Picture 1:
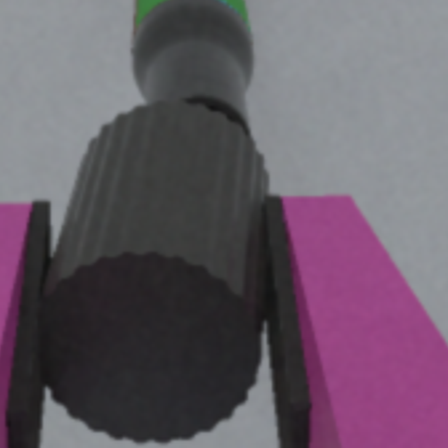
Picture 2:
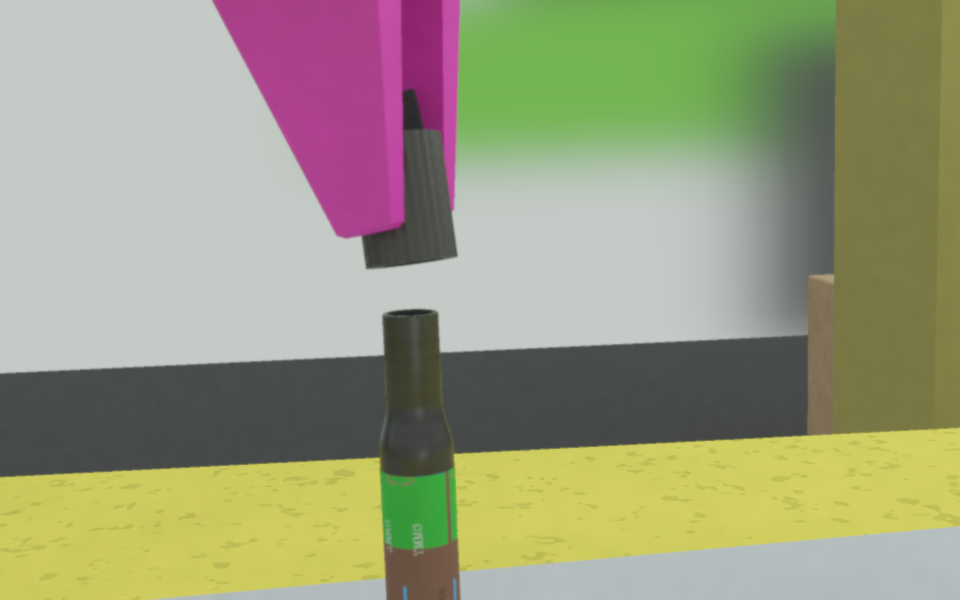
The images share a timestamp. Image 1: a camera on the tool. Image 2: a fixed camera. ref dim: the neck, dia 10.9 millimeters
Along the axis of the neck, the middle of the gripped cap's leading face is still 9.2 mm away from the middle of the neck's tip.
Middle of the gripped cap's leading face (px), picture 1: x=174, y=185
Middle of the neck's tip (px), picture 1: x=197, y=146
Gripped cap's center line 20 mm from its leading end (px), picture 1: x=151, y=317
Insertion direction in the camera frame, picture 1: [-0.05, -0.19, 0.98]
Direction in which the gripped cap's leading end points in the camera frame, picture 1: [0.04, -0.32, 0.95]
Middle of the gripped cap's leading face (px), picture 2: x=412, y=263
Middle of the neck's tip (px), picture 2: x=410, y=312
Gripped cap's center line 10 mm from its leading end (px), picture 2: x=404, y=211
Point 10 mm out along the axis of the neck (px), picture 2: x=407, y=260
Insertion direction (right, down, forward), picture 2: [0.04, 0.99, 0.14]
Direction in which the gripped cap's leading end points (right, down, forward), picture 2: [0.14, 0.99, 0.00]
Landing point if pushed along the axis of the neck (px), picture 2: x=414, y=310
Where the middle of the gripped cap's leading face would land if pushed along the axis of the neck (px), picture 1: x=173, y=148
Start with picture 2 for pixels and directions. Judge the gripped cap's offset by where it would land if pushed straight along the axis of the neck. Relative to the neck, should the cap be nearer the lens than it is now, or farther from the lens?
Nearer
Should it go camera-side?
Yes.
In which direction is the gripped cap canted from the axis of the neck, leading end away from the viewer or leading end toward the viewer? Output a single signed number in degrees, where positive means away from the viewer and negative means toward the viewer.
-8
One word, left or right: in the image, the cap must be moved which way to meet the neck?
left
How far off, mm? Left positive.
-0.8 mm
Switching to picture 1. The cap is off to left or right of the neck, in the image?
Left
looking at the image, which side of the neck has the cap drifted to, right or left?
left
